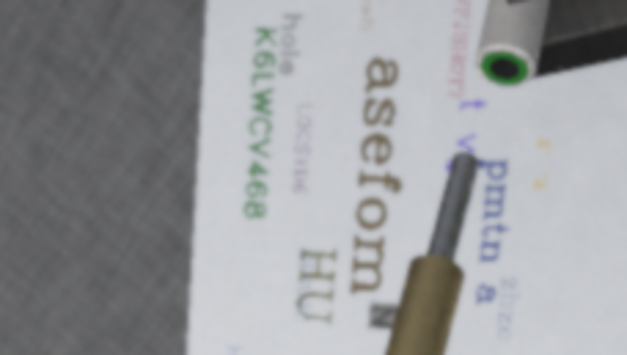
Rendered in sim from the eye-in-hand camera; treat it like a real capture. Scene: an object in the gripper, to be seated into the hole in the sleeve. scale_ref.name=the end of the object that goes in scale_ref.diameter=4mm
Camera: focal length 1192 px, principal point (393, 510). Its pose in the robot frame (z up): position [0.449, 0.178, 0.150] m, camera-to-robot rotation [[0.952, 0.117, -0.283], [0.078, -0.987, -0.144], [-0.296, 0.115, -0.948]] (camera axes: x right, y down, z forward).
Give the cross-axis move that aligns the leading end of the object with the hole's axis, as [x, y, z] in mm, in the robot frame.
[3.5, 1.4, 2.7]
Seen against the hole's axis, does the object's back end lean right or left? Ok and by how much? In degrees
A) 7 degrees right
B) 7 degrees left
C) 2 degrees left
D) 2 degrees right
C
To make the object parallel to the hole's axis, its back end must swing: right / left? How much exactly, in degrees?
right, 2 degrees
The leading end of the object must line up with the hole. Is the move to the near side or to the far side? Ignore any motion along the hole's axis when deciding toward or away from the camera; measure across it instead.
near side
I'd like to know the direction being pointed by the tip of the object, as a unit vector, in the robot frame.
[0.04, 0.89, -0.46]
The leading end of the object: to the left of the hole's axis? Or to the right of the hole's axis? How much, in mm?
left, 2 mm
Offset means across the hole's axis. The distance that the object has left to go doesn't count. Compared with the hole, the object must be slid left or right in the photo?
Right
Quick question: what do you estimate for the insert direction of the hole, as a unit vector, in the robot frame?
[0.00, 0.89, -0.45]
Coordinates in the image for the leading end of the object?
(467, 157)
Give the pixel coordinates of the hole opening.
(504, 68)
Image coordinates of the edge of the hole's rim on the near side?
(506, 58)
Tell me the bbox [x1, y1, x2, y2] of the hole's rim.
[489, 57, 520, 79]
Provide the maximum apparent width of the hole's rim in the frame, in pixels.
32 px
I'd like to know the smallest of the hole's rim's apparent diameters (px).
21 px
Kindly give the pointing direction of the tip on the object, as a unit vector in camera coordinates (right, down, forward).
[0.24, -0.92, 0.30]
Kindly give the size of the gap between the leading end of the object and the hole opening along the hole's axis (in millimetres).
12 mm
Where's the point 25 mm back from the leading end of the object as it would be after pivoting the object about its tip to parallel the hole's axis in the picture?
(432, 317)
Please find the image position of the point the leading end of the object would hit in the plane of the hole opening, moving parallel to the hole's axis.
(483, 83)
